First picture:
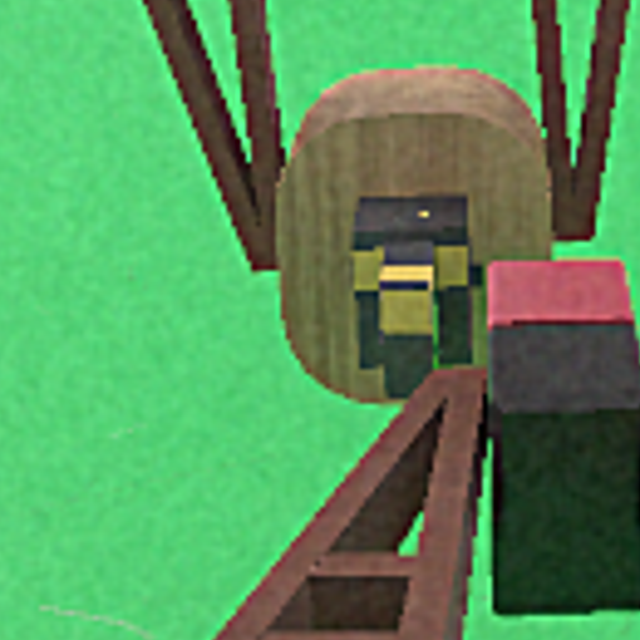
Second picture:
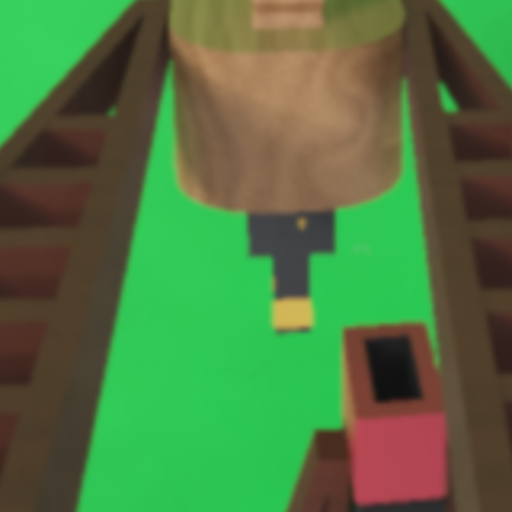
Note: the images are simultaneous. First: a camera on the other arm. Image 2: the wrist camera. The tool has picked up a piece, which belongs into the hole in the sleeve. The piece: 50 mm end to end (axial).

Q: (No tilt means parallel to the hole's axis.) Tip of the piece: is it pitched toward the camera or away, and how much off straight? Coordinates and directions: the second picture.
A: Toward, 3°

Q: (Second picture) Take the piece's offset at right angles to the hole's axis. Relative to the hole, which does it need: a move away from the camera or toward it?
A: toward

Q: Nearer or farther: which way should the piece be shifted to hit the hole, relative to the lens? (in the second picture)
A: Nearer

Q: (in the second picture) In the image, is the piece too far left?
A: Yes

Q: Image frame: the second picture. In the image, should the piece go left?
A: No

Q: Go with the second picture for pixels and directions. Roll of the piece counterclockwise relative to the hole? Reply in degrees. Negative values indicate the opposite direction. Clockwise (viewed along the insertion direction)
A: -1
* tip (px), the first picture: (408, 342)
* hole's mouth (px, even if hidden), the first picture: (556, 359)
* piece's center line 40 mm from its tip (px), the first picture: (422, 196)
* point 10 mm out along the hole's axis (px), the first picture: (552, 308)
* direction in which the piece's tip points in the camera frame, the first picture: [0.07, 0.24, -0.97]
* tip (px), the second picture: (291, 308)
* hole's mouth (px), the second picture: (392, 367)
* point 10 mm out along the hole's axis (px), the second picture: (393, 293)
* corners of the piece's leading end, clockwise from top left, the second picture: (273, 286), (306, 284), (310, 332), (275, 334)
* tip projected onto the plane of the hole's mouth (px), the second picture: (292, 365)
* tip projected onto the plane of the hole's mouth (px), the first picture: (404, 384)

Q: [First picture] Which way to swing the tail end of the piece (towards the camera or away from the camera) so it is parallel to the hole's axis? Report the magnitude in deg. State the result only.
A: towards, 3°

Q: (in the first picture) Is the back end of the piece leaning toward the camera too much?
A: No

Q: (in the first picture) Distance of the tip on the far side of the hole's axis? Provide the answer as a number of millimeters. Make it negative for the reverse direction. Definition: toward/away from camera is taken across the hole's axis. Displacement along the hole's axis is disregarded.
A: +2

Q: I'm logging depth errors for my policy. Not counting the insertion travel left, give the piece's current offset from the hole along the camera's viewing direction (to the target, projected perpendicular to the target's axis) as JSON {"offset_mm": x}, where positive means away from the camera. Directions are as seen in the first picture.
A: {"offset_mm": 2}
